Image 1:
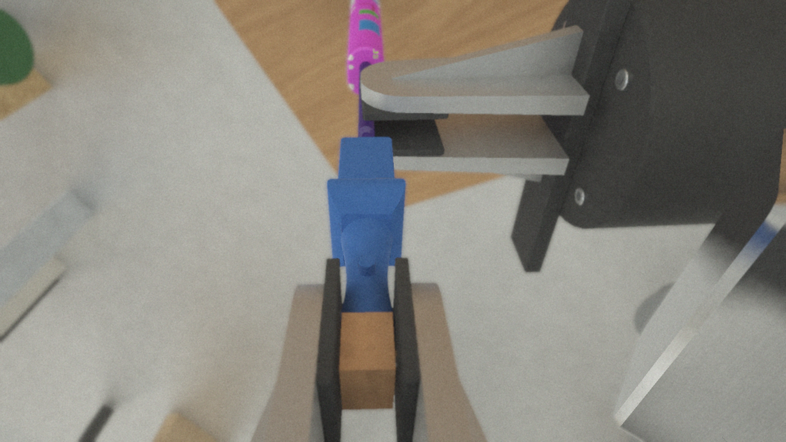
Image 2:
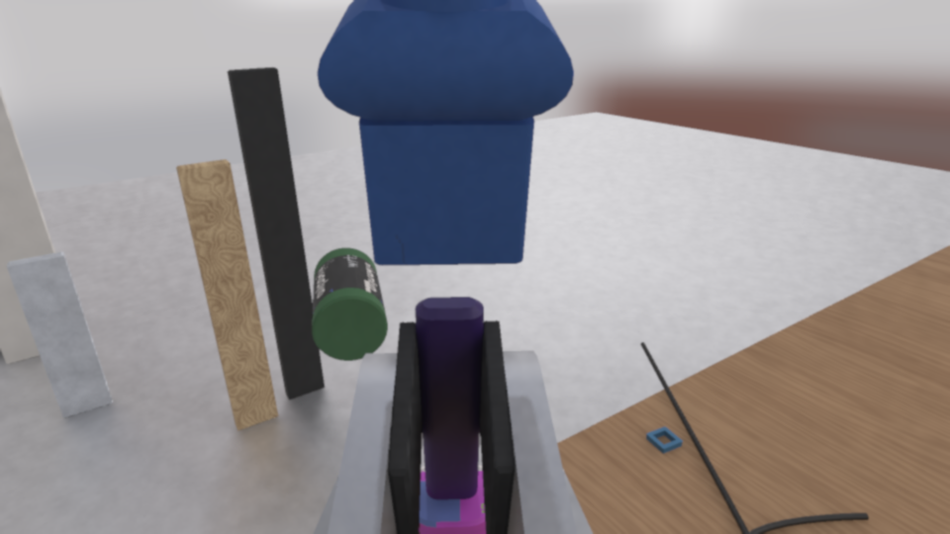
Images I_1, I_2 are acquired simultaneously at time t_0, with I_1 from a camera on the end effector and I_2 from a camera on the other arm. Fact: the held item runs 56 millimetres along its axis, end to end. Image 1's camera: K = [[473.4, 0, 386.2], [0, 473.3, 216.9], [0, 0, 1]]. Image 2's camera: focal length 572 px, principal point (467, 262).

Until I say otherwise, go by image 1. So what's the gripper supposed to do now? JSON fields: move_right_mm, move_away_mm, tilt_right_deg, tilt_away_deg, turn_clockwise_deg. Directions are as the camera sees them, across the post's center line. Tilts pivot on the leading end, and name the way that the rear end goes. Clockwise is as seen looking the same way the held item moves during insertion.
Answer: {"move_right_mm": 0.0, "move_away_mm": 0.0, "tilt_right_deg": 0, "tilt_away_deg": 0, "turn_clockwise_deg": 0}
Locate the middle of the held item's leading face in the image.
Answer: (366, 166)
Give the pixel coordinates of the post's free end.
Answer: (366, 143)
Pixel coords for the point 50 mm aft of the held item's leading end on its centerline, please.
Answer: (367, 352)
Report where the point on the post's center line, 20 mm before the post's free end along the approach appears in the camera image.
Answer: (366, 192)
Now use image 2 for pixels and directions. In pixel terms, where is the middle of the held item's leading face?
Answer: (448, 236)
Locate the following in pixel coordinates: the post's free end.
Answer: (449, 302)
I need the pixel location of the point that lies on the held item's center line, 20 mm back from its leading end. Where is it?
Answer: (446, 57)
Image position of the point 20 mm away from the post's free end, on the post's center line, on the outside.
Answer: (447, 155)
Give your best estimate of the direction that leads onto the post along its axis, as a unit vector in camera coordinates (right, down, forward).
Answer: [-0.01, 0.80, 0.60]
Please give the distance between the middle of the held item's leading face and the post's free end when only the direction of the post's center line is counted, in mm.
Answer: 9.9 mm
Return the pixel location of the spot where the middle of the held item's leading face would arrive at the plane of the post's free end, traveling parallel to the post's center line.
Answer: (449, 302)
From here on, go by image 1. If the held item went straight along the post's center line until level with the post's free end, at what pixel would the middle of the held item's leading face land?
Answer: (366, 143)
